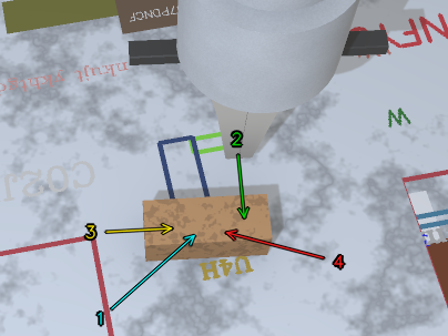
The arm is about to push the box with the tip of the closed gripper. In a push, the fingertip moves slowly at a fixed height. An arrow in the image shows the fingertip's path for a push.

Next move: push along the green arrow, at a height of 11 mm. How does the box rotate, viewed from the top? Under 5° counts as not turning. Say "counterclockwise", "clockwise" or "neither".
clockwise
